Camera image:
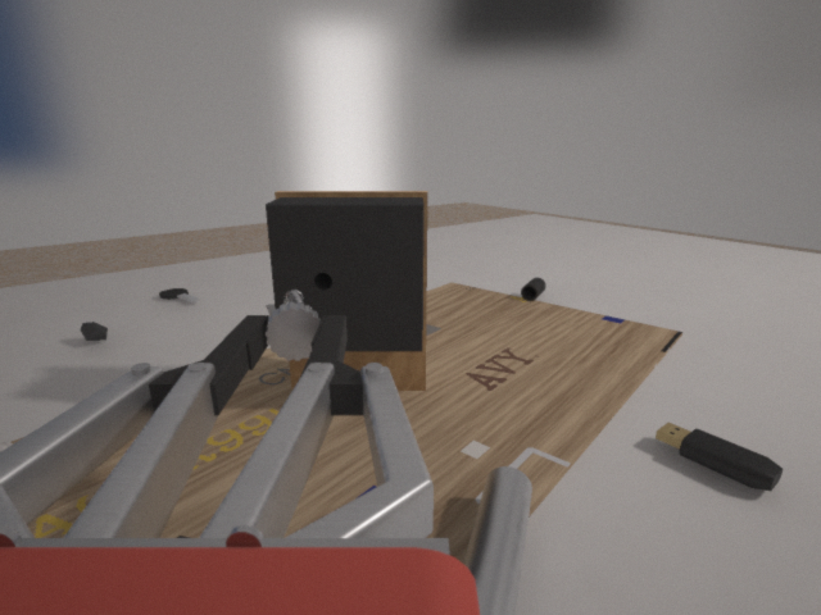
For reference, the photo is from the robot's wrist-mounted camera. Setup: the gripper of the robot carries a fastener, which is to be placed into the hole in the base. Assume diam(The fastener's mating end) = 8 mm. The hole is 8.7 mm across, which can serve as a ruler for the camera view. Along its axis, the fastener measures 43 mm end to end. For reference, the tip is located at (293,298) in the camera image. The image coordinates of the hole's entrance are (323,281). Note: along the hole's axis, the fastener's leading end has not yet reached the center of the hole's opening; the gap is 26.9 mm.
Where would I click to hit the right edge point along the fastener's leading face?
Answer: (302,297)
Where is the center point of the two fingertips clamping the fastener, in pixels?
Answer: (297,327)
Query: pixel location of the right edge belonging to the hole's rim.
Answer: (332,281)
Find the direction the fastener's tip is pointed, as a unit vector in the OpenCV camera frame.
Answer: [-0.23, -0.30, 0.92]
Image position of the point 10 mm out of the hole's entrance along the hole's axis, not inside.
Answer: (319,287)
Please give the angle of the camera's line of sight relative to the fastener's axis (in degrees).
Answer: 17 degrees
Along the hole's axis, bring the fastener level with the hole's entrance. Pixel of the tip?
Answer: (306,281)
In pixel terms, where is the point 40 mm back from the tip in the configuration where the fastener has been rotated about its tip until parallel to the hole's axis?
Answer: (267,334)
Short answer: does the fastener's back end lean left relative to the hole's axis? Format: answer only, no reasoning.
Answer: No
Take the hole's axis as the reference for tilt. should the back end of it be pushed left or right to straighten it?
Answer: left
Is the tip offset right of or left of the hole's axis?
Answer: Left
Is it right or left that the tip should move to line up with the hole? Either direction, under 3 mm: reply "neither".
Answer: Right
